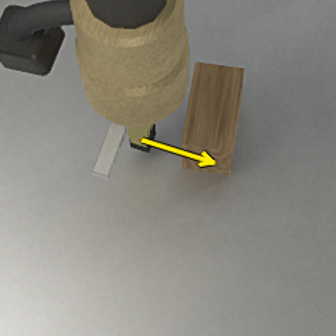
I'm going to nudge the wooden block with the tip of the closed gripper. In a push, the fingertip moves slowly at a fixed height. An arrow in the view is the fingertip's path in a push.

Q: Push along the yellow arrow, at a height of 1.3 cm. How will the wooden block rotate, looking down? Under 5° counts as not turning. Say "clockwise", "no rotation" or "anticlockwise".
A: anticlockwise
